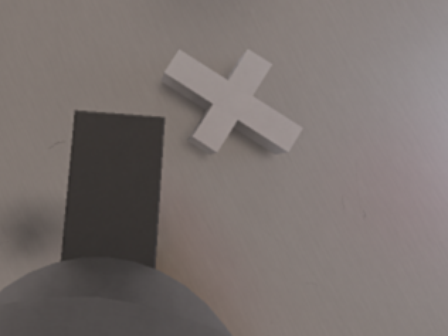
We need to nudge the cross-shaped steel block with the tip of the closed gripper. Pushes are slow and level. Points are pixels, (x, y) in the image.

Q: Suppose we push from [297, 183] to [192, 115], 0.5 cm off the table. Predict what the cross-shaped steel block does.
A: It slides, and turns clockwise by about 30° (seen from above).
